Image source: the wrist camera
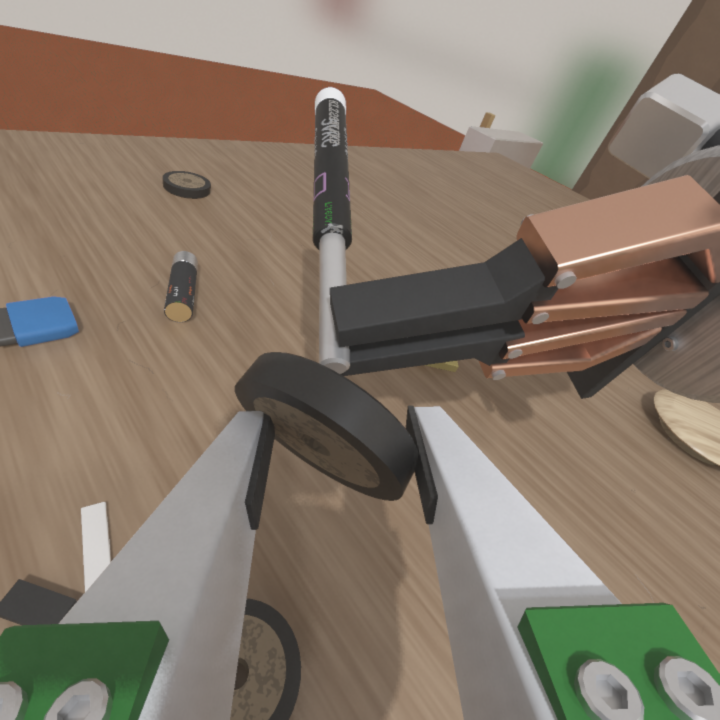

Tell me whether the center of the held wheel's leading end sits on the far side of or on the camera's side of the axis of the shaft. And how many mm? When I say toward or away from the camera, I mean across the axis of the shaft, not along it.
Camera's side, 5 mm
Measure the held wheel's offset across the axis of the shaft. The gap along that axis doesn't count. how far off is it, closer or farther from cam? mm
closer, 5 mm
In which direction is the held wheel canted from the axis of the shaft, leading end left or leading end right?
Right
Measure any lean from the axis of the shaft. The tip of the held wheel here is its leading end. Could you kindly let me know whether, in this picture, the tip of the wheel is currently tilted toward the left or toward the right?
The tip is tilted toward the right.
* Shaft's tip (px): [334, 368]
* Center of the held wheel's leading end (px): [334, 414]
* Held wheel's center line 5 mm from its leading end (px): [323, 430]
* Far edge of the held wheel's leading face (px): [335, 444]
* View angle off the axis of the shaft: 61°
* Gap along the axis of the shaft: 16 mm
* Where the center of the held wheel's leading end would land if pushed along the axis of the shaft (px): [333, 360]
